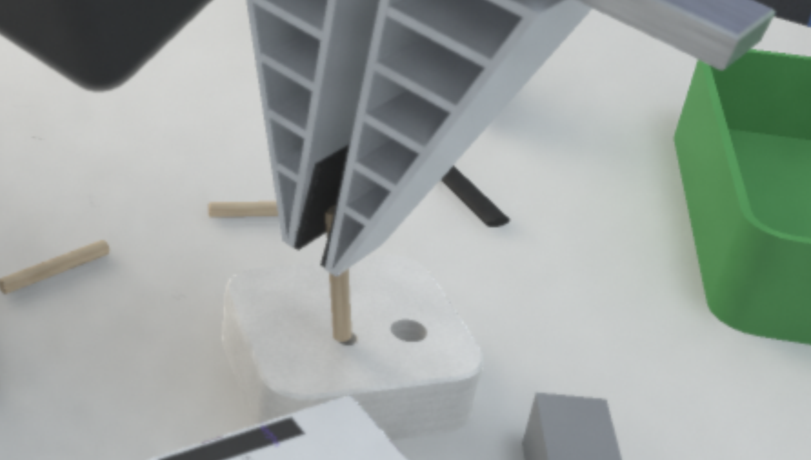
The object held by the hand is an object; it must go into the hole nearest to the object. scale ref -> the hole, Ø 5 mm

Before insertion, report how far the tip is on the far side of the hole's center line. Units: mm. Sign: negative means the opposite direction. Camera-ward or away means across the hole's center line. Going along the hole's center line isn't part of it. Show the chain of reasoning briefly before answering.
Tip at [342, 337], hole at [346, 337]
Gap along the axis ≈ 1.4 mm
Pushed straight in, it lands at [341, 342]
Its miss has a component of 4.7 px toward the camera
Scale that way ≈ 2.7 px/mm
Offset = 4.7 / 2.7 = 1.7 mm
Final answer: -1.7
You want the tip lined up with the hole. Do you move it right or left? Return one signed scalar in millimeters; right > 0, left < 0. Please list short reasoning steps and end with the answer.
Tip at [342, 337], hole at [346, 337]
Gap along the axis ≈ 1.4 mm
Pushed straight in, it lands at [341, 342]
Its miss has a component of 4.2 px left
Scale that way ≈ 4.43 px/mm
Offset = 4.2 / 4.43 = 0.9 mm
Final answer: 0.9
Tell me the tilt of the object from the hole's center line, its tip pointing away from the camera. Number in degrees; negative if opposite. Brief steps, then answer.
If it were straight, the object would be seen about 52° from end-on
It's seen about 58° from end-on
Its rear end leans 58 - 52 = 6° away from the camera, so its tip points toward the camera
Final answer: -6
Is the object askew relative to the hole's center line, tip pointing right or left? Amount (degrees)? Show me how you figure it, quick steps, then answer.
Tip at [342, 337]
30 mm back along its center line: [335, 218]
If it were straight, that would be at [358, 226]
The difference has a component of 23.3 px left
At about 4.73 px/mm, that's 23.3 / 4.73 = 4.9 mm
Its rear end leans asin(4.9 / 30) = 9° that way, so its tip points right
Final answer: Right, 9°
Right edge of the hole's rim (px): [357, 339]
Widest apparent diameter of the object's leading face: 19 px
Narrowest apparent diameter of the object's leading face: 10 px
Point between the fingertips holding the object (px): [332, 243]
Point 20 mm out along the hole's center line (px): [357, 266]
